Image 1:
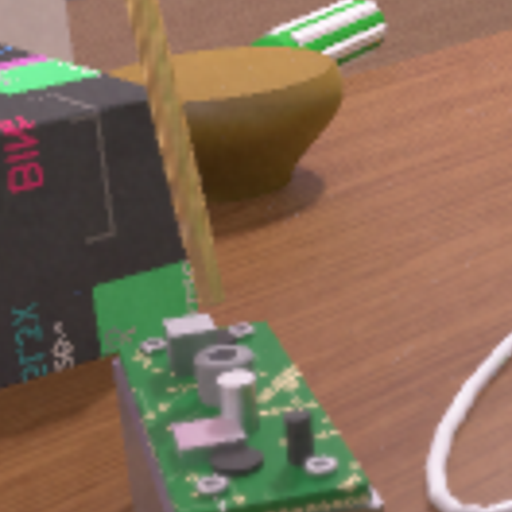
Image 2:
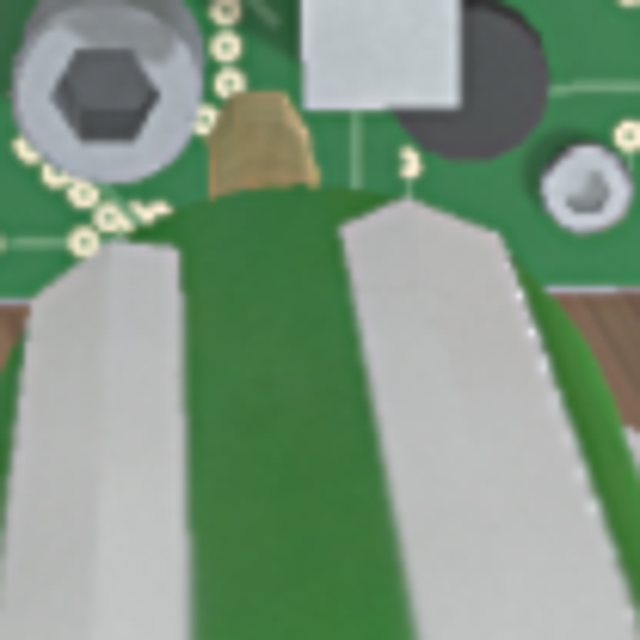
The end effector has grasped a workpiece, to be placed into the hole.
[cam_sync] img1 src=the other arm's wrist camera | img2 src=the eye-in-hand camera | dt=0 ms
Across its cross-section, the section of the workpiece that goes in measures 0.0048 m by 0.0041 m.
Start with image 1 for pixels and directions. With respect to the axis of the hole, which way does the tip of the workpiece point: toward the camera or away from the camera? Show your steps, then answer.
If it were straight, the workpiece would be seen about 70° from end-on
It's seen about 72° from end-on
Its back end leans 72 - 70 = 2° away from the camera, so its tip points toward the camera
=> toward

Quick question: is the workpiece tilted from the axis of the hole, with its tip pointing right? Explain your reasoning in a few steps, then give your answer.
Tip at [212, 302]
30 mm back along its center line: [169, 120]
If it were straight, that would be at [191, 118]
The difference has a component of 22.0 px left
At about 6.57 px/mm, that's 22.0 / 6.57 = 3.3 mm
Its back end leans asin(3.3 / 30) = 6° that way, so its tip points right
=> yes

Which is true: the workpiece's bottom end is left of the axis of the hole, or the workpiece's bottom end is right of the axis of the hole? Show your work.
Tip at [212, 302], hole at [223, 354]
Gap along the axis ≈ 6.1 mm
Pushed straight in, it lands at [216, 338]
Its miss has a component of 5.5 px left
Scale that way ≈ 6.33 px/mm
Offset = 5.5 / 6.33 = 0.9 mm
=> left

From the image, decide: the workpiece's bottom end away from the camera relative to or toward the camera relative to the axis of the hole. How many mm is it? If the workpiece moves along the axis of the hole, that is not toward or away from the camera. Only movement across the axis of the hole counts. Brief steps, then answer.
Image 1: tip at [212, 302], hole at [223, 354]
Image 2: tip at [257, 132], hole at [105, 96]
Let g be the gap along the axis, d the offset away from image 1's camera, and s the offset to the right in image 1
s ≈ -0.9 mm
In image 1 it looks 8.4 mm out along the axis: 0.93 g + 0.37 d = 8.4
In image 2 it looks 7.4 mm across the axis (right is positive): 1.0 d + 0.08 s = 7.4
Solving: g = 6.1 mm, d = 7.5 mm
=> 7.5 mm away

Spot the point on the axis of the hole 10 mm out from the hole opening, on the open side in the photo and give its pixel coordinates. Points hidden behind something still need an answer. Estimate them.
[216, 294]

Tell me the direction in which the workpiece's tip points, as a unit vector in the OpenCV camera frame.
[0.22, 0.92, 0.32]

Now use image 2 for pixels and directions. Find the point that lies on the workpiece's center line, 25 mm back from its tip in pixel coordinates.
[269, 234]

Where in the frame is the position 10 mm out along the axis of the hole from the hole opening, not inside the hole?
[93, 154]

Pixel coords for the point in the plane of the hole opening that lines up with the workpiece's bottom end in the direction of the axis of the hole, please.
[260, 97]
